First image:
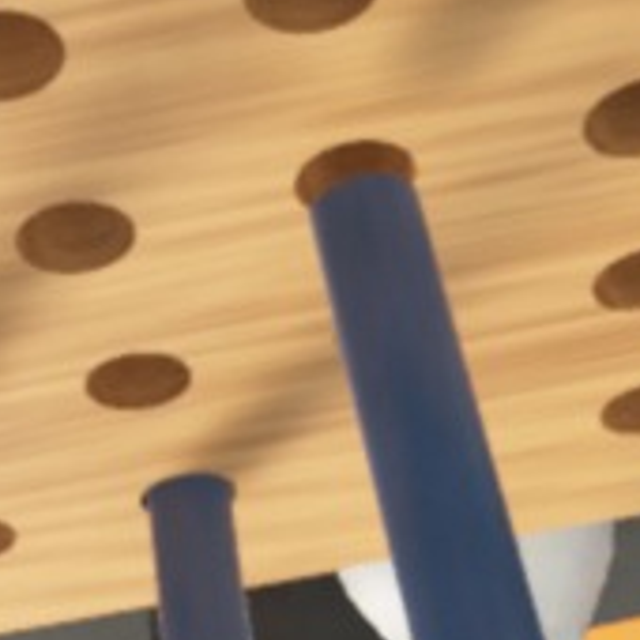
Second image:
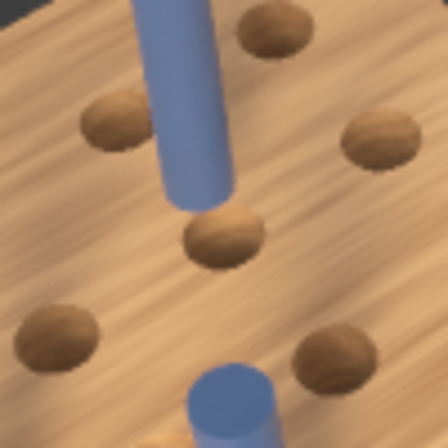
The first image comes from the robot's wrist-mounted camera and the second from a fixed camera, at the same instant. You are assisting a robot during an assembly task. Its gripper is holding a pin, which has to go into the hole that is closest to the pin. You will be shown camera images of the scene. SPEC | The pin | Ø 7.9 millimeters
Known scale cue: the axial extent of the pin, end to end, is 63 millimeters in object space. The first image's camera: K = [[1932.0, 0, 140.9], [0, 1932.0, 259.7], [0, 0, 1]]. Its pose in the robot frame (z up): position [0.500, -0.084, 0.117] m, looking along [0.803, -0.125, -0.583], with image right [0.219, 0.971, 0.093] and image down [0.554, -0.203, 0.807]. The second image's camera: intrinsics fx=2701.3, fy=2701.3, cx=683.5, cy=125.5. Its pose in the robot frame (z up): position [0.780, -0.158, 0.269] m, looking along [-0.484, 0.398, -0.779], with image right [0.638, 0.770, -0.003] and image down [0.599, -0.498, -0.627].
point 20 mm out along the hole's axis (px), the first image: x=402, y=413
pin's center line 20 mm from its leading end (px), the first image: x=429, y=456
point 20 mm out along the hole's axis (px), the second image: x=197, y=121
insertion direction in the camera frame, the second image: [0.00, 0.63, 0.78]
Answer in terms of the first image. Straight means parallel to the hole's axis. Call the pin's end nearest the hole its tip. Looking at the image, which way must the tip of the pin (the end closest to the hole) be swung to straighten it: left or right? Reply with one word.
right
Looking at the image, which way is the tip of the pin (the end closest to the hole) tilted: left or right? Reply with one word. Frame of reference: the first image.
left
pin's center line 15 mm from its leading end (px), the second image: x=185, y=93
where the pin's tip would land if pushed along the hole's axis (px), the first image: x=351, y=148
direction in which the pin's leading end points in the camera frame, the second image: [-0.04, 0.64, 0.77]
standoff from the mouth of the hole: 5.5 mm
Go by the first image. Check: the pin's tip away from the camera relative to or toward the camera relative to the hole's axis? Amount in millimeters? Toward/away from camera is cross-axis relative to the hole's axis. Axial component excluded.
toward, 3.7 mm
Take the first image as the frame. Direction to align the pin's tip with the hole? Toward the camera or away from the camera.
away
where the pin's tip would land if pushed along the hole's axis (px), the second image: x=206, y=214
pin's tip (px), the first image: x=364, y=209
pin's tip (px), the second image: x=199, y=184
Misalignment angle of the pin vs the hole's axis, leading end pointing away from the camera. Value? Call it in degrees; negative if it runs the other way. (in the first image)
-1
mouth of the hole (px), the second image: x=223, y=236
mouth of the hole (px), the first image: x=355, y=179
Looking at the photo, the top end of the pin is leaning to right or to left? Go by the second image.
right
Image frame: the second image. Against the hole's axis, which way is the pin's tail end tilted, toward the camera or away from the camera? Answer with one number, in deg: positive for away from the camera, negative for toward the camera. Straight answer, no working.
0
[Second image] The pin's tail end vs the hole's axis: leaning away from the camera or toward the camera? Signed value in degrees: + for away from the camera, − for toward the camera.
0
